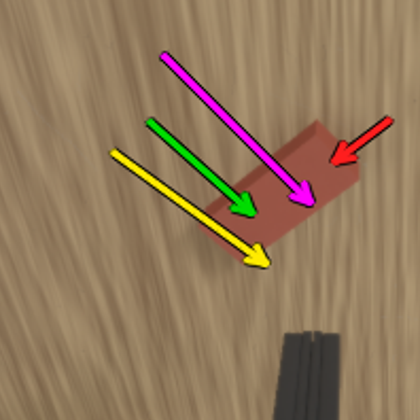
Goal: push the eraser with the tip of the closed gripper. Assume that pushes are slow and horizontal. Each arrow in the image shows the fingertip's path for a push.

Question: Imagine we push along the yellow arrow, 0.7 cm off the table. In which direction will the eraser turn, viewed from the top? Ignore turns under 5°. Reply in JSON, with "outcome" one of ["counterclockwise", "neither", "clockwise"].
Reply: {"outcome": "counterclockwise"}
